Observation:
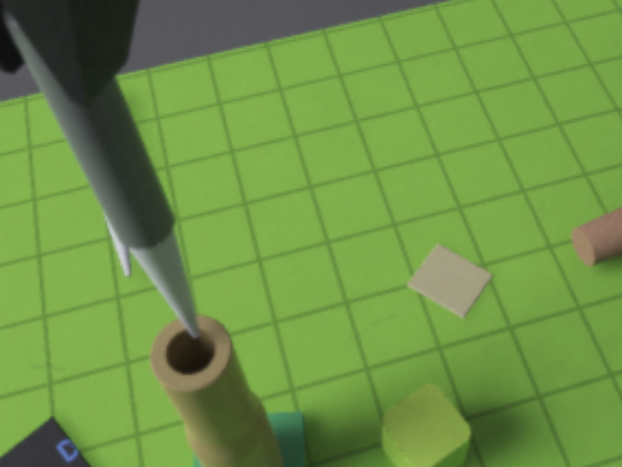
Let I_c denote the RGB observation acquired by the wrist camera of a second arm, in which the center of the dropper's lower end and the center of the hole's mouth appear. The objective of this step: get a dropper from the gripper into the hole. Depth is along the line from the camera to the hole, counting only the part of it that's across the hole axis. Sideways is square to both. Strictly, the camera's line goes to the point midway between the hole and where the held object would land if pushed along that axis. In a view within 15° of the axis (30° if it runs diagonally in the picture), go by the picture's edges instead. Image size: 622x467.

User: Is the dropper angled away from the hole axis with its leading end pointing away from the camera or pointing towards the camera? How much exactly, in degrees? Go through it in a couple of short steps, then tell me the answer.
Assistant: If it were straight, the dropper would be seen about 27° from end-on
It's seen about 36° from end-on
Its rear end leans 36 - 27 = 9° away from the camera, so its leading end points towards the camera
=> Towards, 9 degrees

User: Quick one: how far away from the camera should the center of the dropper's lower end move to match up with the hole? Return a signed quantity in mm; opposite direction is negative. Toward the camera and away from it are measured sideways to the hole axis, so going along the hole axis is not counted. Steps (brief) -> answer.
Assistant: Leading end at (196, 333), hole at (190, 351)
Gap along the axis ≈ 2.1 mm
Pushed straight in, it lands at (198, 337)
Its miss has a component of 8.6 px away from the camera
Scale that way ≈ 4.35 px/mm
Offset = 8.6 / 4.35 = 2.0 mm
=> -2.0

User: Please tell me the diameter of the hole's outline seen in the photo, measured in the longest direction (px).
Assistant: 52 px

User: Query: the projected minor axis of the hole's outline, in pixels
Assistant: 45 px

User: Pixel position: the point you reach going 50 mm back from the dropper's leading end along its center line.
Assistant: (118, 167)

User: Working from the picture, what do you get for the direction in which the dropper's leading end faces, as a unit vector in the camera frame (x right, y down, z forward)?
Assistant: [0.09, 0.65, 0.75]

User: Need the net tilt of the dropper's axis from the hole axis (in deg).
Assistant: 9 degrees
